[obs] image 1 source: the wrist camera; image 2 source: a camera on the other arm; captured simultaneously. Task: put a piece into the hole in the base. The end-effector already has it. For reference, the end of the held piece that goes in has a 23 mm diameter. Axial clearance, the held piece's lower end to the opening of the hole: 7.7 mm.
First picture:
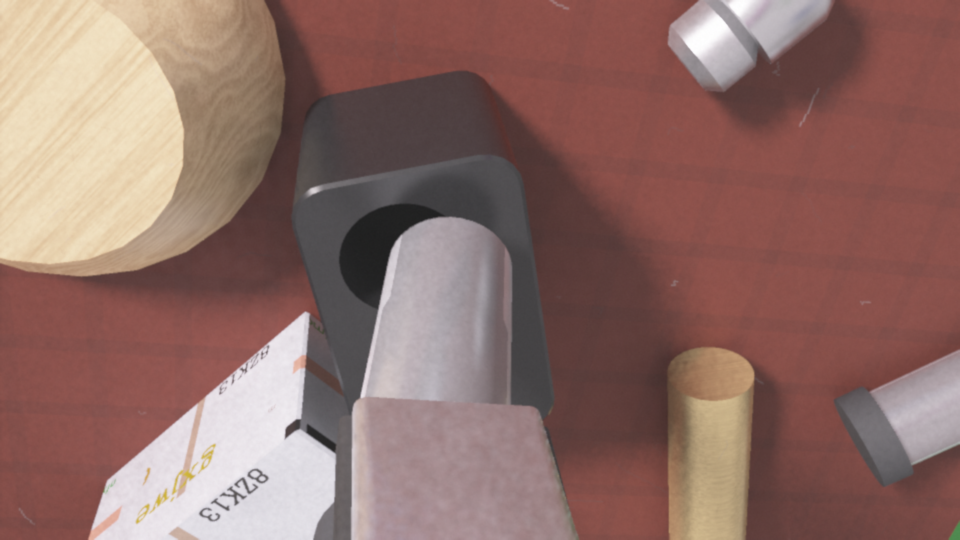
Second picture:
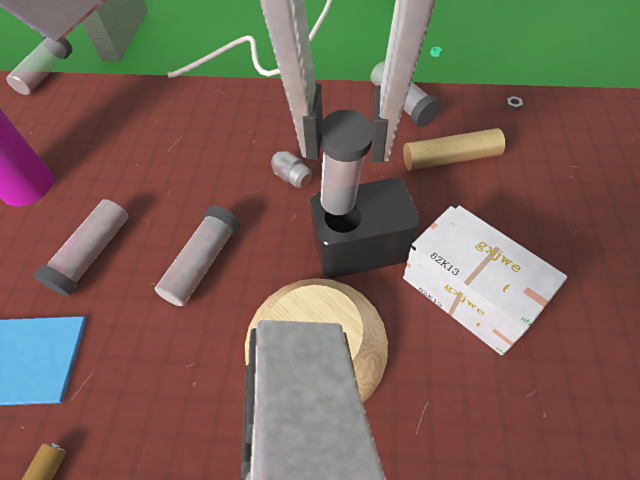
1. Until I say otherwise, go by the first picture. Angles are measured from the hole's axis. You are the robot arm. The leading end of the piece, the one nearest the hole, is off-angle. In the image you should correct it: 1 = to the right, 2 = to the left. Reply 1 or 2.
2

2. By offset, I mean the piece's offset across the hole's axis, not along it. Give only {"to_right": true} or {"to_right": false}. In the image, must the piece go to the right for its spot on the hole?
{"to_right": false}

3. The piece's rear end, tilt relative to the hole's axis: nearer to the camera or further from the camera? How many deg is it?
3° further

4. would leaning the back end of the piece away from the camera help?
no

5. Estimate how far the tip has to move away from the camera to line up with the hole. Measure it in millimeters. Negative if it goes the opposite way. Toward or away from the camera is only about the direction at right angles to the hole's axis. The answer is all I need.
2.0
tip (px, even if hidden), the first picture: (450, 266)
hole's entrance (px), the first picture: (403, 260)
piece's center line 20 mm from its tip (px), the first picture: (443, 334)
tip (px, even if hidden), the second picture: (337, 200)
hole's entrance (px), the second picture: (343, 217)
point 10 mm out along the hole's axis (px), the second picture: (343, 208)
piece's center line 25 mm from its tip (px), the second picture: (340, 180)
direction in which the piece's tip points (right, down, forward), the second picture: [-0.03, 0.43, 0.90]
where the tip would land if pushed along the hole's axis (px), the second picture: (337, 207)
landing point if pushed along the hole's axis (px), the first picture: (447, 246)

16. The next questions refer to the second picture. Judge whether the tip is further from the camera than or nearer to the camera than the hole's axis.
further
